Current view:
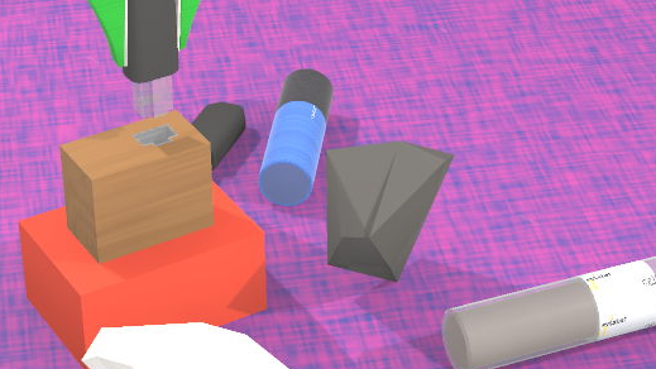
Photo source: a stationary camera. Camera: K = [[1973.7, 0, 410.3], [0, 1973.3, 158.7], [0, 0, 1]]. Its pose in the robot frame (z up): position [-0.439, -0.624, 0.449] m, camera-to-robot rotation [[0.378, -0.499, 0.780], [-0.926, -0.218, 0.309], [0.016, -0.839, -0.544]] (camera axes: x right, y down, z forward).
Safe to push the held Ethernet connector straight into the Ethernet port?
Yes. It's lined up and straight, so push it straight in.
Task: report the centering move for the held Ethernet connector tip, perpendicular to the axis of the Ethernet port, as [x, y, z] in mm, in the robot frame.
[0.0, 0.1, 0.0]
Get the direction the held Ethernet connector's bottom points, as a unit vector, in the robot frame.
[0.00, 0.00, -1.00]
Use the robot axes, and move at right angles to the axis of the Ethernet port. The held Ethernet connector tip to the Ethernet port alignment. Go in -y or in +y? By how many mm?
0.1 mm +y
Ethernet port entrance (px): (155, 135)
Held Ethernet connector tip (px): (153, 109)
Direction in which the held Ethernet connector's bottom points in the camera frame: [-0.02, 0.84, 0.54]
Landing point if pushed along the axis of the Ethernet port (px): (155, 135)
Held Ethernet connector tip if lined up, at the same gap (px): (153, 109)
